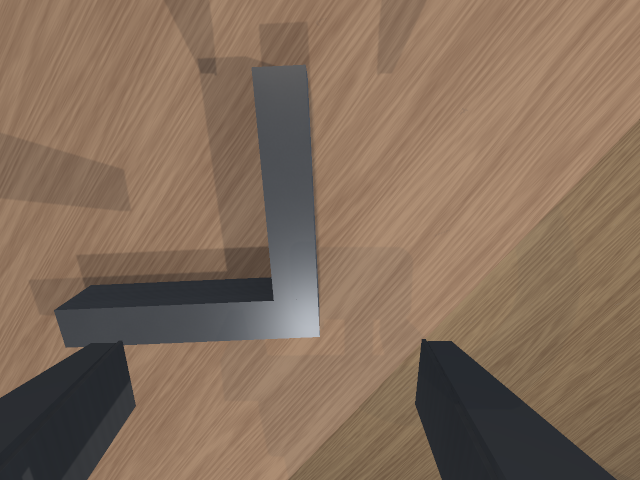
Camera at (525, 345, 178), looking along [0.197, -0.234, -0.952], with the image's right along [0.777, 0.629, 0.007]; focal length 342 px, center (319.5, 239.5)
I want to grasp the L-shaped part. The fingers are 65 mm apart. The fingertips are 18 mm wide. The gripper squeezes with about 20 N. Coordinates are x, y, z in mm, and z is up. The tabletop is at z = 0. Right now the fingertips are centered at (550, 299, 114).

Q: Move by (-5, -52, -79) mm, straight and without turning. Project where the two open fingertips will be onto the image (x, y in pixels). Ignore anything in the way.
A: (151, 327) and (287, 326)

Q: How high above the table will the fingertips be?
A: 35 mm

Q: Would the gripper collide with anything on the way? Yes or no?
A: No

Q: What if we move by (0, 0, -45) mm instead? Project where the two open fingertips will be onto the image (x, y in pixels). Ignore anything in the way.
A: (197, 286) and (382, 285)

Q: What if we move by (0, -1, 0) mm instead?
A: (127, 377) and (415, 376)

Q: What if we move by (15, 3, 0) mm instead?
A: (194, 397) and (474, 395)

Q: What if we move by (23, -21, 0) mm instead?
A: (168, 474) and (425, 472)

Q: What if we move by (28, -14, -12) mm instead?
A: (214, 430) and (442, 428)

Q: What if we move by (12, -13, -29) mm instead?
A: (190, 359) and (391, 357)

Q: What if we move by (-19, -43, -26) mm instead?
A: (51, 375) and (257, 374)
